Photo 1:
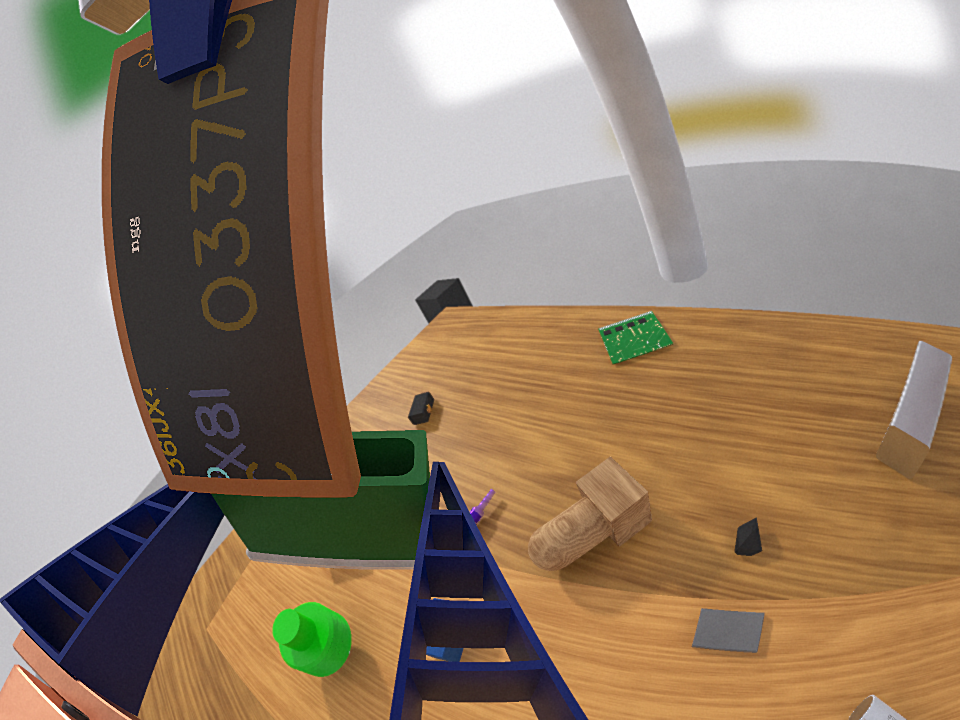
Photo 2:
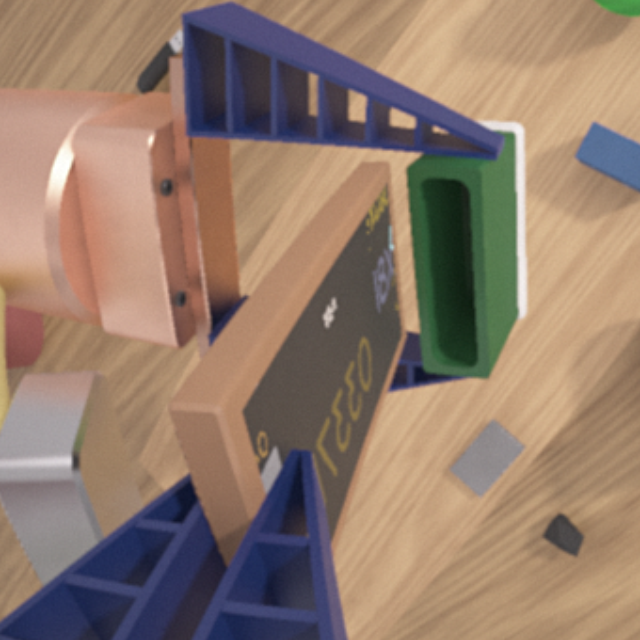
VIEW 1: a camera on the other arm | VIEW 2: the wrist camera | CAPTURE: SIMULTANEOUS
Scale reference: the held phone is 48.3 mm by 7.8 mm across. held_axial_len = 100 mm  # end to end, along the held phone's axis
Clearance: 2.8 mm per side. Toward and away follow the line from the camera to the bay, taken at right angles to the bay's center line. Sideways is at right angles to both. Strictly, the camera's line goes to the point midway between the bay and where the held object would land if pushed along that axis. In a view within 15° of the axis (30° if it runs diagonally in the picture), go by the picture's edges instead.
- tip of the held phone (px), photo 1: (256, 486)
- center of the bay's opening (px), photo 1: (309, 456)
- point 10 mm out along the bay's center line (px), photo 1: (299, 425)
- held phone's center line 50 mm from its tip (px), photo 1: (201, 251)
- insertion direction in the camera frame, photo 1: [-0.02, 0.86, 0.50]
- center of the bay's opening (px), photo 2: (449, 278)
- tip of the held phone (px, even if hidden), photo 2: (383, 254)
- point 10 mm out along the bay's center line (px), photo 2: (436, 297)
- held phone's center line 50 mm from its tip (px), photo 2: (329, 359)
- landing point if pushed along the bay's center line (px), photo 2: (391, 245)
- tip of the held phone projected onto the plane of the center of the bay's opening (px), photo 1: (264, 501)
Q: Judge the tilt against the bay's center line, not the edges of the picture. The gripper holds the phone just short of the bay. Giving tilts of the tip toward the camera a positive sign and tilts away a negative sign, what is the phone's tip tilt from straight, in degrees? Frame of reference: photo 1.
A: +10°
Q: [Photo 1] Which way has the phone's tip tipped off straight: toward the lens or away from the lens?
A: Toward the lens, by 10°.
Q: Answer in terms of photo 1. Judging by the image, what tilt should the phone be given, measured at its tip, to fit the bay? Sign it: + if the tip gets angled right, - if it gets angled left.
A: 5°
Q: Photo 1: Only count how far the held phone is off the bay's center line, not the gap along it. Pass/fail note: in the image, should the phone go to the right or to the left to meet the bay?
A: To the right
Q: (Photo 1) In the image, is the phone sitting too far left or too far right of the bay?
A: Left
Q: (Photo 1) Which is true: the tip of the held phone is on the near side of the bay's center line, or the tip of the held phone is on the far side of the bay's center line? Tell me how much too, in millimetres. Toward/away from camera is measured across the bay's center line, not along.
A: near side, 9 mm
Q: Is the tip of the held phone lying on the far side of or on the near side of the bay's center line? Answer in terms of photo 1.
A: near side
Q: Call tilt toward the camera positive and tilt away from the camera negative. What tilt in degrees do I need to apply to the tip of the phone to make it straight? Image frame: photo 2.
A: +9°
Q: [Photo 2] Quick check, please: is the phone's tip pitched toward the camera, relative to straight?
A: No
